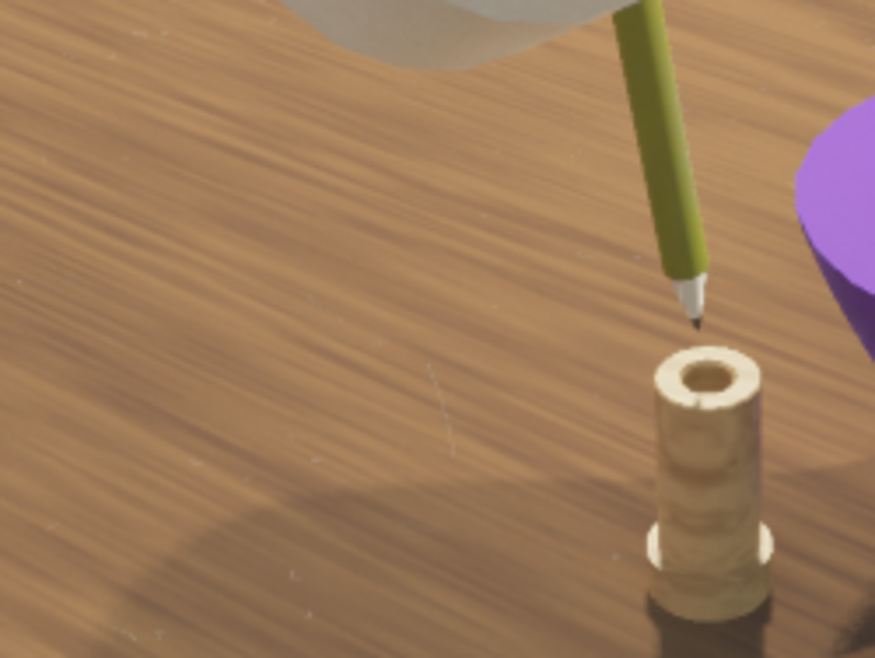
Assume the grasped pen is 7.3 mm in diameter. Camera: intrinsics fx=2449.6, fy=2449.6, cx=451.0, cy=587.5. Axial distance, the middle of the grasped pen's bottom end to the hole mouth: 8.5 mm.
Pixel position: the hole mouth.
[708, 376]

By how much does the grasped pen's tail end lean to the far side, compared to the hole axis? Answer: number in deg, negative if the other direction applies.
-5

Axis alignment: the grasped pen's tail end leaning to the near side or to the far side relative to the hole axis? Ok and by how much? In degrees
Near side, 5°

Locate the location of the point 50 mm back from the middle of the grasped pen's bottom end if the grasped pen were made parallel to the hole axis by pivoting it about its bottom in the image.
[695, 48]

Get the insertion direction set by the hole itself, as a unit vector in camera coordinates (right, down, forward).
[0.07, 0.76, 0.65]

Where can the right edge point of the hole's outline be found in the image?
[733, 376]

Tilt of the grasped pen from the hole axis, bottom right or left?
Right

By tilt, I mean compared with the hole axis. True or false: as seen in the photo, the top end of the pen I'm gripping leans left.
True

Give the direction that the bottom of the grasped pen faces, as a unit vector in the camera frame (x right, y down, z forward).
[0.22, 0.69, 0.69]

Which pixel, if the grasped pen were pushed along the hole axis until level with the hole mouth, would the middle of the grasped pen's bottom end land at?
[698, 372]

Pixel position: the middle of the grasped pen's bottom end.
[698, 329]

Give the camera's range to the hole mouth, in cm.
40.1 cm

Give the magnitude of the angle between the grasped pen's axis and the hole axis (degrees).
9°
